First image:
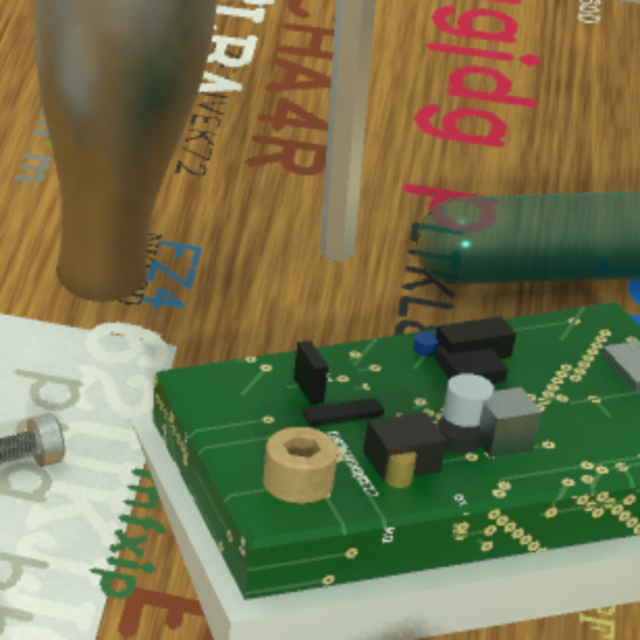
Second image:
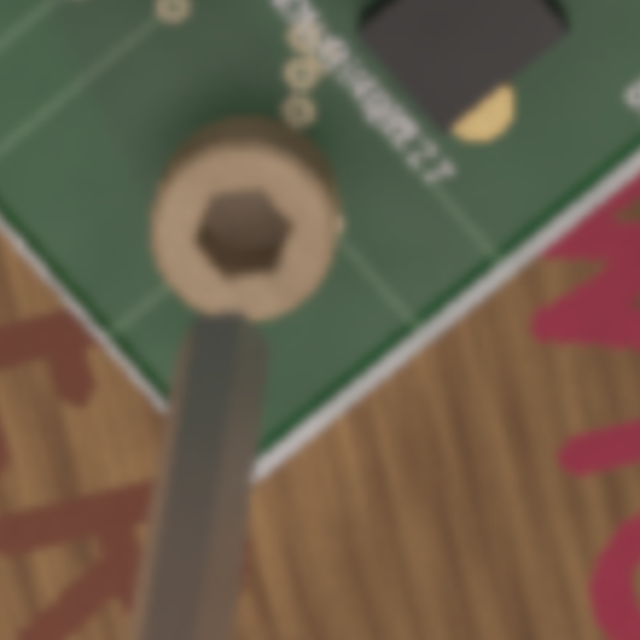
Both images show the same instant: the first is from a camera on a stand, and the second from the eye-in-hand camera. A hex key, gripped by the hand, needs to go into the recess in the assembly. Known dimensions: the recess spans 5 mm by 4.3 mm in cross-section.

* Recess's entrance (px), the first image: (302, 445)
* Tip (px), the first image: (337, 253)
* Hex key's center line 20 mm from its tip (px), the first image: (347, 111)
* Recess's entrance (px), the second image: (242, 233)
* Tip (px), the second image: (224, 347)
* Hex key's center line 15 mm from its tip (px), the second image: (201, 496)
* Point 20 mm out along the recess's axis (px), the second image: (218, 342)
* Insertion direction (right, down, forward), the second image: [0.00, -0.20, 0.98]
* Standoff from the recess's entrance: 28.1 mm
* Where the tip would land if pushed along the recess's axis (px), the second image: (257, 193)
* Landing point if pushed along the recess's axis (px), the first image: (313, 439)
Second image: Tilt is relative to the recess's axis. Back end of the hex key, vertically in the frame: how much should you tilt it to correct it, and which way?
8°, up
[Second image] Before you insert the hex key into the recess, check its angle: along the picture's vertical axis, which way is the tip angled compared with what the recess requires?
Up
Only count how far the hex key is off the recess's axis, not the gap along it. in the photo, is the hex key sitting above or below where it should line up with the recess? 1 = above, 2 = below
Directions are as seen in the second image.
1
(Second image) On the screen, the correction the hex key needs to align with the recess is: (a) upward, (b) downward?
(b) downward
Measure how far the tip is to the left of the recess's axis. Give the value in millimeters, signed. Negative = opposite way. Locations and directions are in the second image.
-0.8
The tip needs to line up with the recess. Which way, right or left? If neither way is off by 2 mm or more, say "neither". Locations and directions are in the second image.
neither
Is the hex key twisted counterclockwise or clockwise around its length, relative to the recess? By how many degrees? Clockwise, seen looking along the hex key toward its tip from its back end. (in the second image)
5° clockwise
